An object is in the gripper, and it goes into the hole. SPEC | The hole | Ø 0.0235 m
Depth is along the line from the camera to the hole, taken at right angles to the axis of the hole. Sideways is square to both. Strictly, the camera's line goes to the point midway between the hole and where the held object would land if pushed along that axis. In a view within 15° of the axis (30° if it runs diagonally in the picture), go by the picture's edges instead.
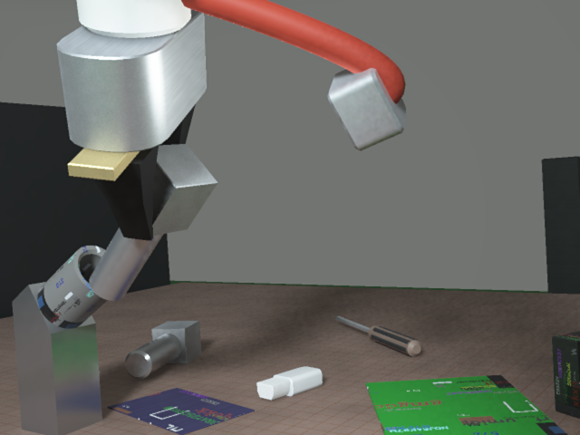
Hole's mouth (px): [99, 269]
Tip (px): [106, 287]
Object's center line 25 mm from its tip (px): [124, 258]
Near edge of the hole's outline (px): [88, 279]
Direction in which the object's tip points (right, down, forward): [-0.52, 0.69, 0.51]
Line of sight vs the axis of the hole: 47°
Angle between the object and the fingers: 30°
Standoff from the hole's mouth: 4 mm
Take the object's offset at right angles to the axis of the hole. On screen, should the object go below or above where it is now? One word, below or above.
above
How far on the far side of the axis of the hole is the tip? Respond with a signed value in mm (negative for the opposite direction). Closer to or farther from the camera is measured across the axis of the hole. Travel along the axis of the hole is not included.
-10
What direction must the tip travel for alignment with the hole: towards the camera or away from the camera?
Away
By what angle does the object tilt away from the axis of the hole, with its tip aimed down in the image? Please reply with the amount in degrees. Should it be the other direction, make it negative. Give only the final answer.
12
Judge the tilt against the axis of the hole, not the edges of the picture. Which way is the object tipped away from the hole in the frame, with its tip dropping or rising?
dropping
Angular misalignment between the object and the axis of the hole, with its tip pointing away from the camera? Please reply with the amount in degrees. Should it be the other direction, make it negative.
0
